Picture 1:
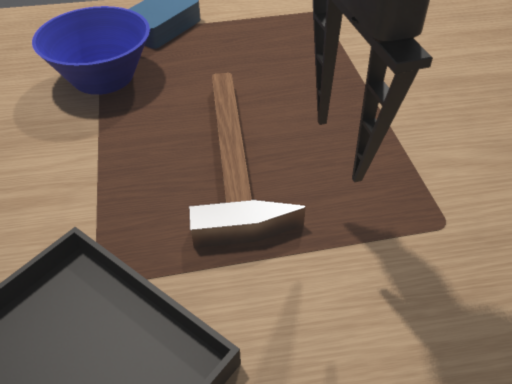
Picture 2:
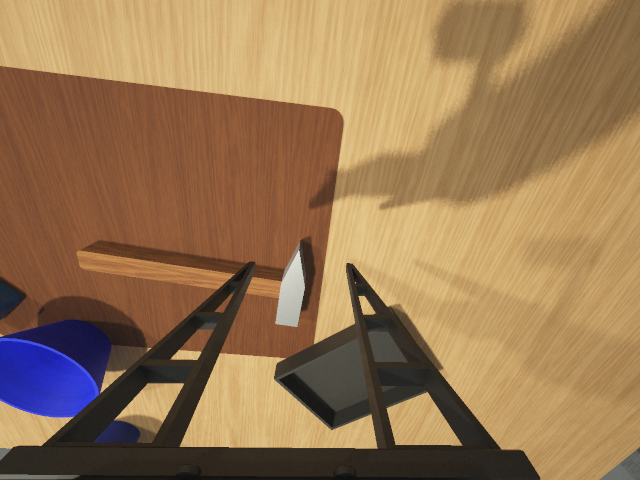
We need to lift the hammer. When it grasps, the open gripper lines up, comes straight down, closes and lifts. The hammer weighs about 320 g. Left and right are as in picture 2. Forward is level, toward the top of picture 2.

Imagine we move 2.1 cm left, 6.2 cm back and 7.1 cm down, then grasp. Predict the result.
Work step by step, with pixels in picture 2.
Open fingertips: [258, 283] and [315, 284]
Their height above the table: 1.1 cm
Way in: a finger hits the hammer at [252, 284].
Answer: A finger hits the hammer on the way in.
